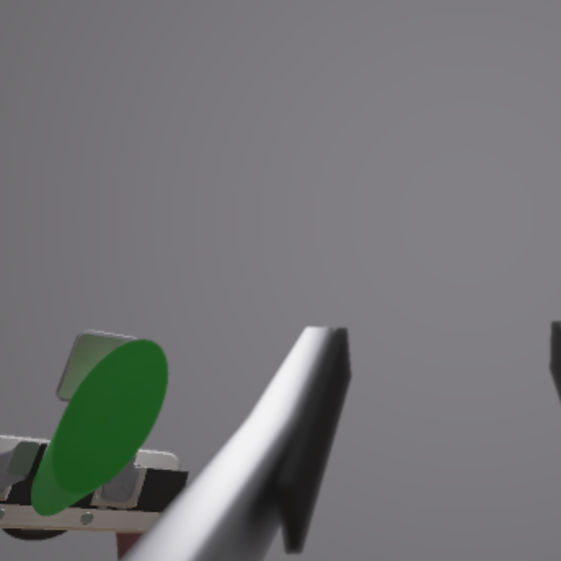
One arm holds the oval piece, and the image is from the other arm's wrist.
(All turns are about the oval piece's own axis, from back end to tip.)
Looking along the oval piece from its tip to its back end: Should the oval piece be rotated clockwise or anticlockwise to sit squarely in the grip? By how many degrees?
9.1 degrees anticlockwise

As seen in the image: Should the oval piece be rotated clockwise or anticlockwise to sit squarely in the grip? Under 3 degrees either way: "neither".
anticlockwise

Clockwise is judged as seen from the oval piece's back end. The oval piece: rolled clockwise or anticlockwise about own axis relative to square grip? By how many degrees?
9.1 degrees anticlockwise
